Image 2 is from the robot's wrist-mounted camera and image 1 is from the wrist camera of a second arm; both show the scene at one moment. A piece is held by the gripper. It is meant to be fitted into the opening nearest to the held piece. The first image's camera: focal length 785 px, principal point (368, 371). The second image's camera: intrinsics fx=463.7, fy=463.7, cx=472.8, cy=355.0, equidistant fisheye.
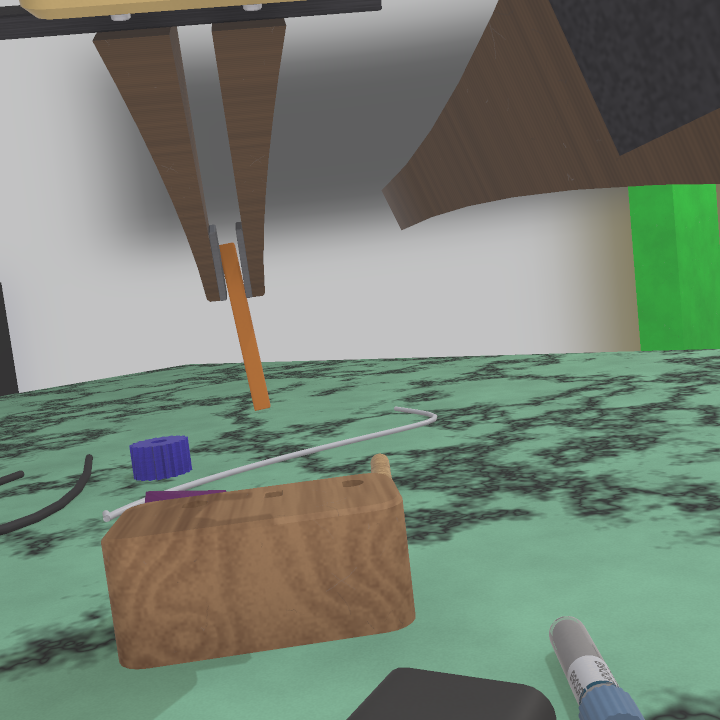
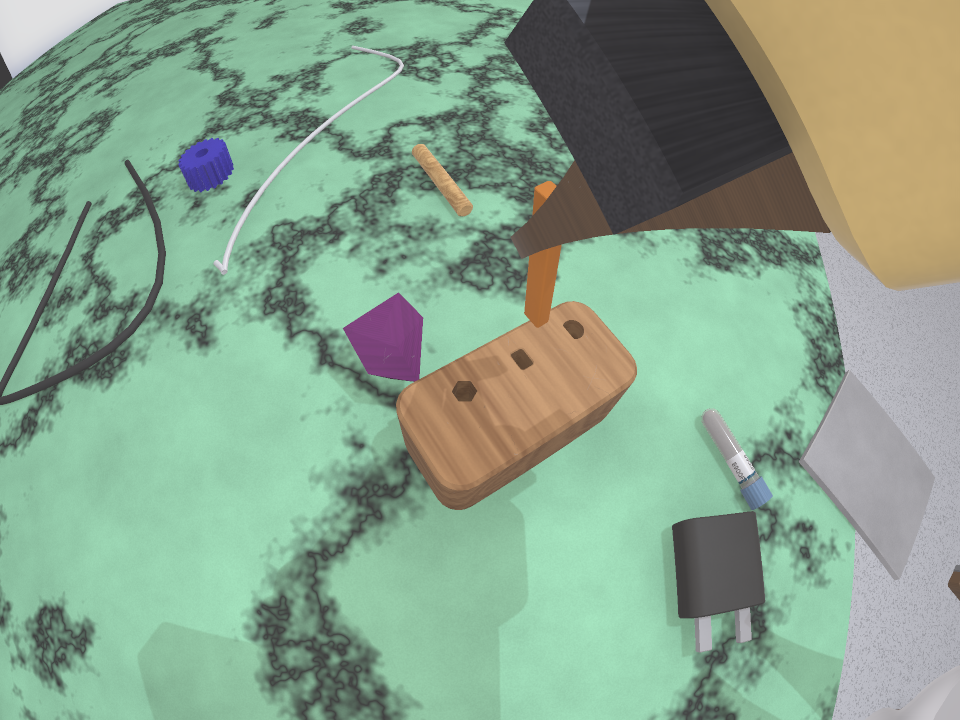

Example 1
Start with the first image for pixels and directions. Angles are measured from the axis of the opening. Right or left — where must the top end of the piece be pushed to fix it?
It must be pushed to the right.

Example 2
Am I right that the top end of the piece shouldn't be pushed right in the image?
No

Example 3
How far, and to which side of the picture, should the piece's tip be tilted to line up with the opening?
5° to the left

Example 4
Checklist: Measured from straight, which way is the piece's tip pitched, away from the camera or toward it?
The tip is pitched 2° toward the camera.

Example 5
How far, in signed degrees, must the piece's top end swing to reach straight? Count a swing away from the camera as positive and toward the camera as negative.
-2°

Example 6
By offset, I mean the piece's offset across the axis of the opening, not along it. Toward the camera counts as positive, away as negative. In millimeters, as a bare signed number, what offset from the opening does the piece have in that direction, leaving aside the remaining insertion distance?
1
